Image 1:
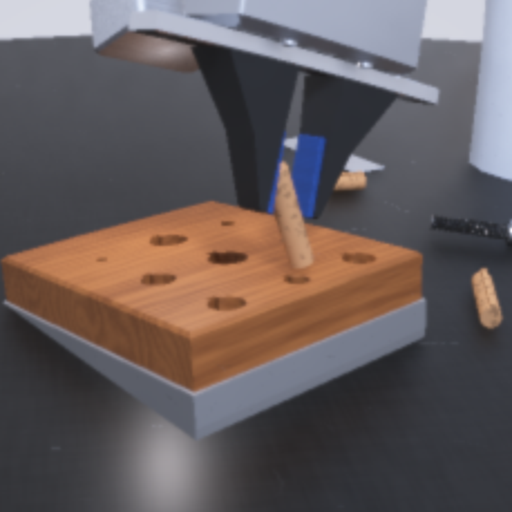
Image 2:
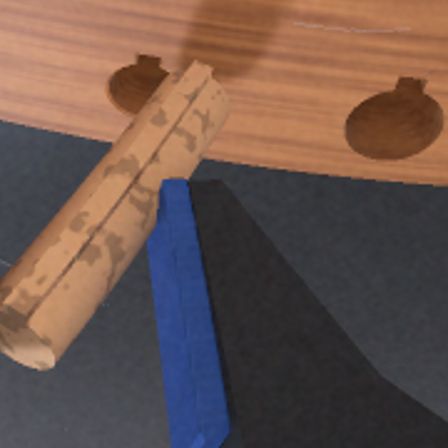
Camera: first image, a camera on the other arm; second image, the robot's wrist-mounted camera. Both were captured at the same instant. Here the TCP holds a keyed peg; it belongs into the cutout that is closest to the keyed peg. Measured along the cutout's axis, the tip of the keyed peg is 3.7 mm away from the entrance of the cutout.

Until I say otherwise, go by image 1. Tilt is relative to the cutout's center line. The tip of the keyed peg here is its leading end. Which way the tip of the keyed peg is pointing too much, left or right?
It points too much to the right.

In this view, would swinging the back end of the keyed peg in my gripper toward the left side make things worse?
Yes

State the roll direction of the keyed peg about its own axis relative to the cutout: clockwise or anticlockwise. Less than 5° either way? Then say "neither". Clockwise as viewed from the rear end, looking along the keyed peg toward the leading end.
neither

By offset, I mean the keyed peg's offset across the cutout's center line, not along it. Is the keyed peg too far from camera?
Yes

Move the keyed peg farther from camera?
No

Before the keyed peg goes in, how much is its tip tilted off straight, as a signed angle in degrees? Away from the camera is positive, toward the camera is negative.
+13°

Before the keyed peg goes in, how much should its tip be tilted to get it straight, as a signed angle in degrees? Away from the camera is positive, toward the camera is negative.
-13°

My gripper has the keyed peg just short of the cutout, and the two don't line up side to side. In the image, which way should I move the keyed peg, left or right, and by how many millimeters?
Left, 1.5 mm
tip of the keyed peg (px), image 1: (301, 261)
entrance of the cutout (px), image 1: (297, 279)
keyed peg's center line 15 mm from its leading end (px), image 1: (290, 223)
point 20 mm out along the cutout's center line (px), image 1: (295, 219)
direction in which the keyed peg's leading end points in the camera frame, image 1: [0.28, 0.75, 0.59]
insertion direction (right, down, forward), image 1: [0.05, 0.90, 0.43]
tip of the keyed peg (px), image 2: (195, 99)
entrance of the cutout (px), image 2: (144, 93)
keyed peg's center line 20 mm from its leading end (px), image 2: (105, 223)
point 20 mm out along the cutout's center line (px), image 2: (110, 225)
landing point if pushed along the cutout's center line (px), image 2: (199, 77)
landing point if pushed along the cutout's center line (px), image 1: (301, 272)
